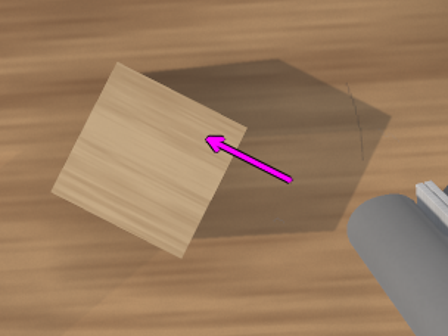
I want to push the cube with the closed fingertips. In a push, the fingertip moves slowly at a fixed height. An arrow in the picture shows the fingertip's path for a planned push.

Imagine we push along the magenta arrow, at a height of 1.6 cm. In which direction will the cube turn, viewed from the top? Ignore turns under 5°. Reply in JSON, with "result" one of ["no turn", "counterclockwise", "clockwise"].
{"result": "counterclockwise"}
